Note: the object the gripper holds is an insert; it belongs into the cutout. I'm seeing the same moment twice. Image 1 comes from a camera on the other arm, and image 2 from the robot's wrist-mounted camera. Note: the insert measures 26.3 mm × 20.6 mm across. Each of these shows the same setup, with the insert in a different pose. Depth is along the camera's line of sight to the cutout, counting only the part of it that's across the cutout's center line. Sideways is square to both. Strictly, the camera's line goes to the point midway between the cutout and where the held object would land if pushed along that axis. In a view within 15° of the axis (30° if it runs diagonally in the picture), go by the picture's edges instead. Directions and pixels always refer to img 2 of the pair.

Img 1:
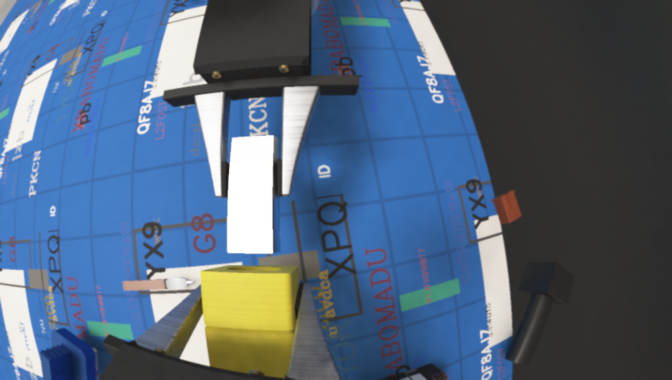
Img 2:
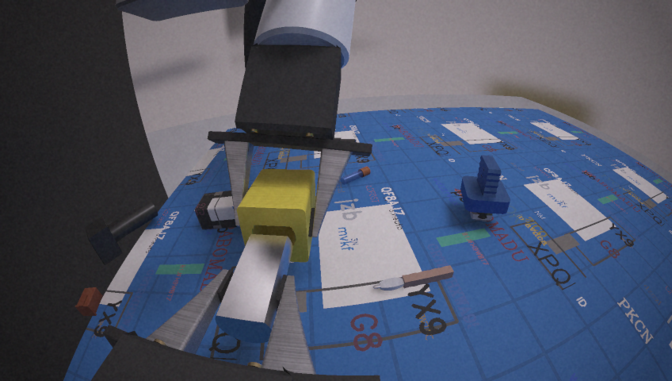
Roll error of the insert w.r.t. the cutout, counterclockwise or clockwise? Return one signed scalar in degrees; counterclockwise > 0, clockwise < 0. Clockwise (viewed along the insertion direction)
0

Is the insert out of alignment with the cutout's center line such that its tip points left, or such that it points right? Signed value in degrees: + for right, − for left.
0
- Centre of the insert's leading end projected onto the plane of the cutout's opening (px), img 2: x=273, y=236
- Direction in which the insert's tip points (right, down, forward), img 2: [0.03, -0.49, 0.87]
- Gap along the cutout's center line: 8.1 mm

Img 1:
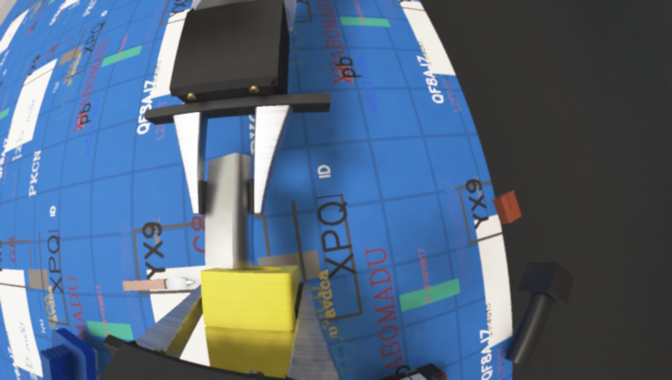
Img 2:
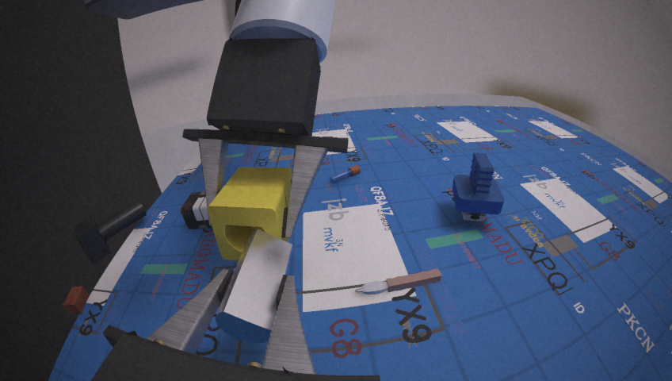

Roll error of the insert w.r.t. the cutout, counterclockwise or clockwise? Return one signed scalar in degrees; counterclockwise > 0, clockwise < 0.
-28

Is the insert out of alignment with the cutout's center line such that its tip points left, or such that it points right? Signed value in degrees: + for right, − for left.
0
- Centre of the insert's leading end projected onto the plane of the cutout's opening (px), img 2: x=270, y=245
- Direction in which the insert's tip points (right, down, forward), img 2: [0.03, -0.49, 0.87]
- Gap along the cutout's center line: 0.1 mm

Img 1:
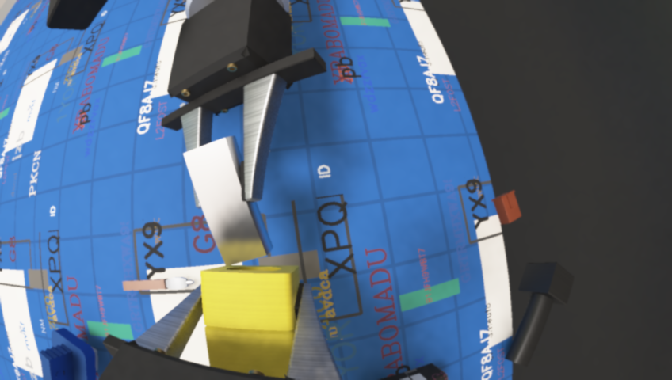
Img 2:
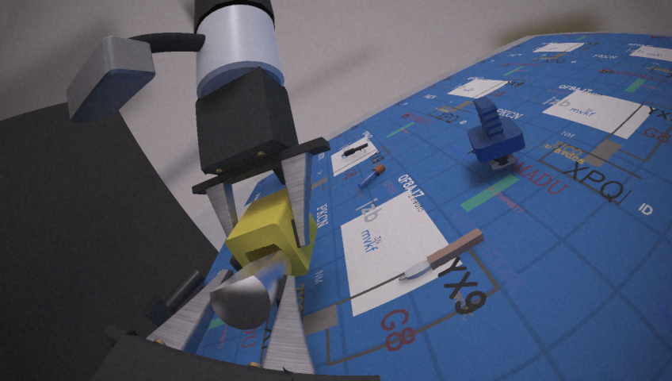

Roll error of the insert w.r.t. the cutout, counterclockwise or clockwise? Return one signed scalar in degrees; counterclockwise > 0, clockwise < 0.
+1

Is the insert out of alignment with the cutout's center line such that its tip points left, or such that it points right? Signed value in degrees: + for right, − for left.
+8
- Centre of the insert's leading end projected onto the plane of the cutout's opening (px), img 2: x=272, y=260
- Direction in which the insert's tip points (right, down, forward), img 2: [-0.02, 0.04, 1.00]
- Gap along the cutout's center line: 7.0 mm

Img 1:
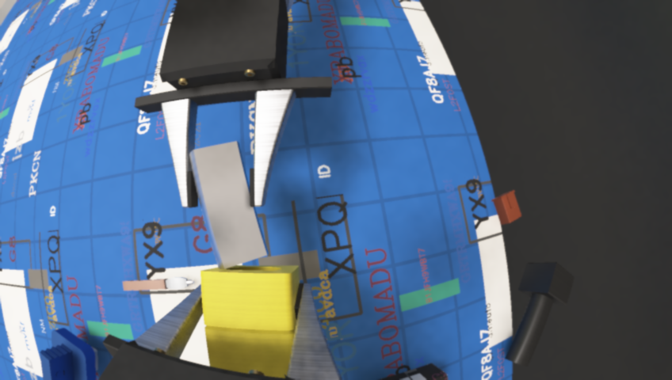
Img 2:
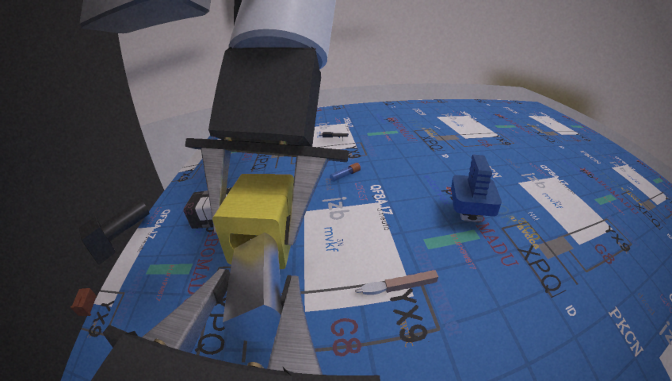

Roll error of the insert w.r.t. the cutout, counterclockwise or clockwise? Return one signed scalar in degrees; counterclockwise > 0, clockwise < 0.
+25

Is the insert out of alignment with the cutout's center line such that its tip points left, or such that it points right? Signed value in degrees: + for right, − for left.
-9
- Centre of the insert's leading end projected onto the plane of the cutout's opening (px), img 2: x=257, y=245
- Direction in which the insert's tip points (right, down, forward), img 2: [-0.22, -0.37, 0.90]
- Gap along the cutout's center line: 4.1 mm

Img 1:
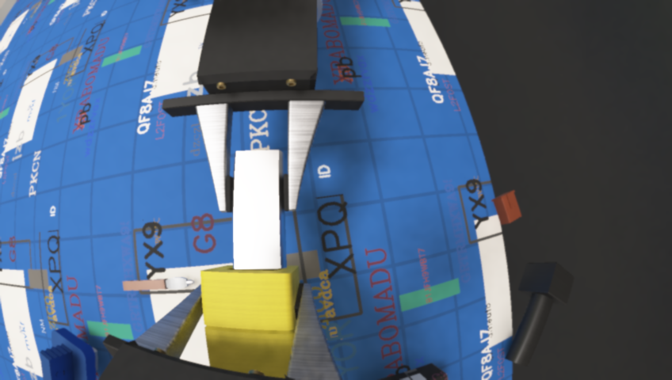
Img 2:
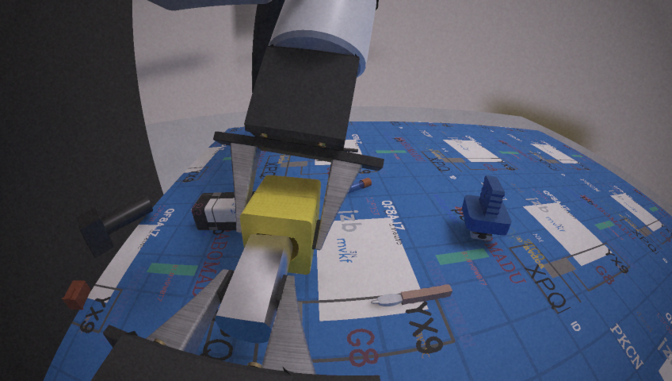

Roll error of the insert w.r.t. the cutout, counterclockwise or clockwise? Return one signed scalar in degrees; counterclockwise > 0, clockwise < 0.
+4

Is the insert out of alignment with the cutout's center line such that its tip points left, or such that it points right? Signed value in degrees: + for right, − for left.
-1
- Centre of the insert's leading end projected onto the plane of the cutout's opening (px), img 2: x=270, y=244
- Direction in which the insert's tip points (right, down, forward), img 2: [0.03, -0.49, 0.87]
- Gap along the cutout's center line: 0.6 mm
